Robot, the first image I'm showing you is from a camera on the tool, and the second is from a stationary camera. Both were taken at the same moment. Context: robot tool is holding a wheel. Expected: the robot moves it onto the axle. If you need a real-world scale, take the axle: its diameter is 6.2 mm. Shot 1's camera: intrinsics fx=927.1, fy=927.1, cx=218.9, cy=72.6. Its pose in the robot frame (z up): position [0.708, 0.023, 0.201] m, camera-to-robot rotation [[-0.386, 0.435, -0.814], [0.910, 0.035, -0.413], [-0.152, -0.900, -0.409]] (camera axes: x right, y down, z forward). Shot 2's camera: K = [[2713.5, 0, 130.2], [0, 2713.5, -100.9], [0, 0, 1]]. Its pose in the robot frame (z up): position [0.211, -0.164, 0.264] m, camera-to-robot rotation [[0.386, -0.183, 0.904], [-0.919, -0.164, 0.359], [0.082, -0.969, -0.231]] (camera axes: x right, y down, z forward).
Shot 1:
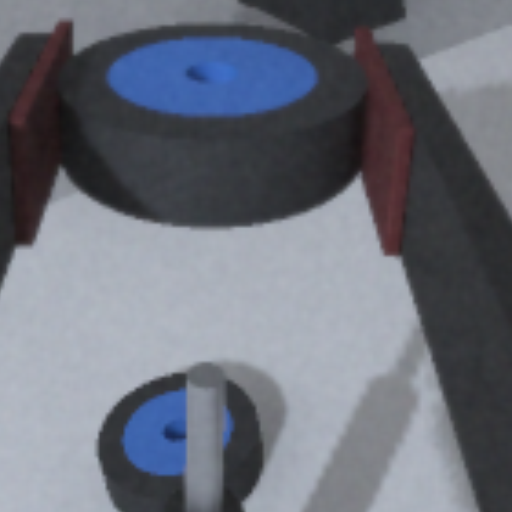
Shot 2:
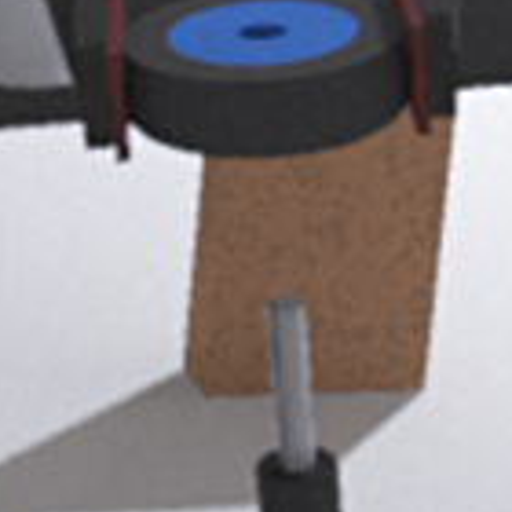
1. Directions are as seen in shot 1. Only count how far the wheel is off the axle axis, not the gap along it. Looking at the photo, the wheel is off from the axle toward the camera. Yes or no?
No
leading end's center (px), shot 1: (212, 152)
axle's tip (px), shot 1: (205, 375)
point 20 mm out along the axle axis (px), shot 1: (207, 267)
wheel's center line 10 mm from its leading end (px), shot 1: (212, 91)
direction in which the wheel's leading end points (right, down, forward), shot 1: [0.00, 0.93, 0.37]
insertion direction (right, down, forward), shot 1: [-0.02, 0.93, 0.37]
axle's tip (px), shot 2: (284, 304)
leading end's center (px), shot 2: (267, 108)
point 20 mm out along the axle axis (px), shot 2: (275, 190)
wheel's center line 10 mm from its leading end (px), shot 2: (263, 49)
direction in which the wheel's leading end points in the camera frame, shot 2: [0.07, 0.96, 0.28]
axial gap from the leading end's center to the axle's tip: 36 mm
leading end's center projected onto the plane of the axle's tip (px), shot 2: (283, 319)
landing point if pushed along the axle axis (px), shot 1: (208, 351)
